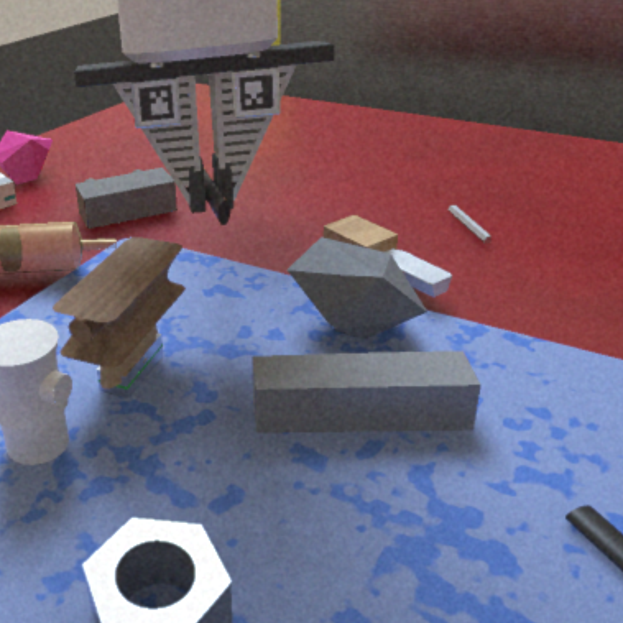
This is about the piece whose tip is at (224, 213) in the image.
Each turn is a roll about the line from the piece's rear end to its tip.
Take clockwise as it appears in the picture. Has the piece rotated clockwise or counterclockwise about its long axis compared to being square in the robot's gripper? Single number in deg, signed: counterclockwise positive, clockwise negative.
-7
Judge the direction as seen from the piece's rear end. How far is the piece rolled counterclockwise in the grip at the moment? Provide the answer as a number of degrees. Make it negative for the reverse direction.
7
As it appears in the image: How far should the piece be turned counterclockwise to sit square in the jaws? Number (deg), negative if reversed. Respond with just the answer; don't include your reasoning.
7
